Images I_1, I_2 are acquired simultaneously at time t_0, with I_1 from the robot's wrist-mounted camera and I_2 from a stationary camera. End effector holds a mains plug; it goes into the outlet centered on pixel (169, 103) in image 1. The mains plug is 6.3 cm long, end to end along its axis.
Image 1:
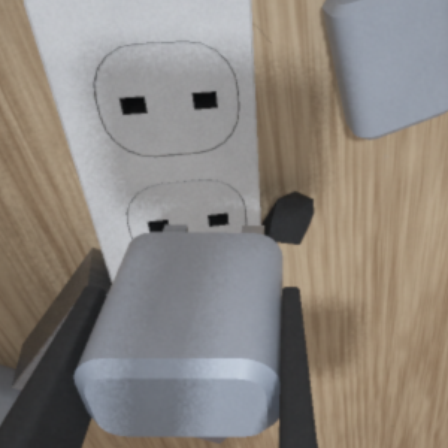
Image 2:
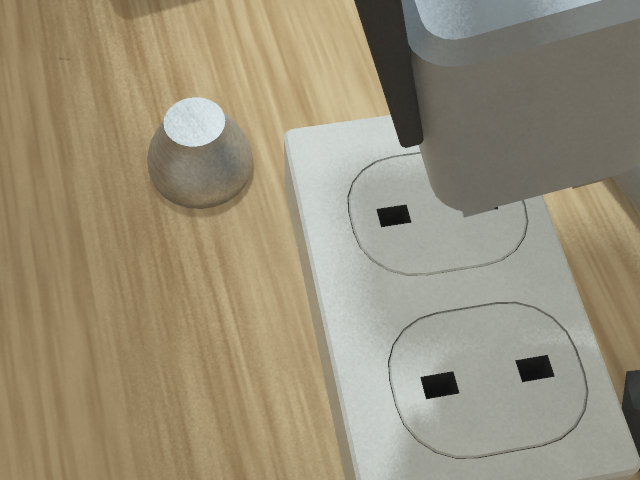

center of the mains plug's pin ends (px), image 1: (215, 230)
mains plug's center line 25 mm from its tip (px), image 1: (204, 285)
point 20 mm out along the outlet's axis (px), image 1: (172, 129)
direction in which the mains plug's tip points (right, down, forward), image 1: [0.00, -0.67, 0.74]
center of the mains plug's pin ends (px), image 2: (530, 192)
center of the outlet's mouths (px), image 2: (437, 209)
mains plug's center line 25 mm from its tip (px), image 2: (530, 119)
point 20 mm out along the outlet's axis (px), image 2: (448, 162)
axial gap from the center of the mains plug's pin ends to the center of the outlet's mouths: 39 mm
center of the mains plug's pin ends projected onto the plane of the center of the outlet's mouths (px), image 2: (494, 283)
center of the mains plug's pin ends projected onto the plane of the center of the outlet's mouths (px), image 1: (204, 166)

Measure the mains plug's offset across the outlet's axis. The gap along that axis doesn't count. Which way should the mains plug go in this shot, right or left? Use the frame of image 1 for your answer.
It should go left.

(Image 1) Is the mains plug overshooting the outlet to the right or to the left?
right

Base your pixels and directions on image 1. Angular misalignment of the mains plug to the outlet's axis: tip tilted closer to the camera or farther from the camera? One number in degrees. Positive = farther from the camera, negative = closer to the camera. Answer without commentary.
1

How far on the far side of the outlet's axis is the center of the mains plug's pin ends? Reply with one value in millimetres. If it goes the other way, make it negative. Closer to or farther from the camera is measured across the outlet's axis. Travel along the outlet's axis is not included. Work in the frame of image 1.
22

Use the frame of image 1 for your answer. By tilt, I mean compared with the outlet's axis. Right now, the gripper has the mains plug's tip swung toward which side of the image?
Right

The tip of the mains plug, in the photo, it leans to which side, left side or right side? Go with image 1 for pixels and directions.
right

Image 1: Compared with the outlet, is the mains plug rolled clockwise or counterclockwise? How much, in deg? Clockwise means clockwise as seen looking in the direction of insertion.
0°

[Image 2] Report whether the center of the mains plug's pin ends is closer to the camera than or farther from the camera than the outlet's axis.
closer

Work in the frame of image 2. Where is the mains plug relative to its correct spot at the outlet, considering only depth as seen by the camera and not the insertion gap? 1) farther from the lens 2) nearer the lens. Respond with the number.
2
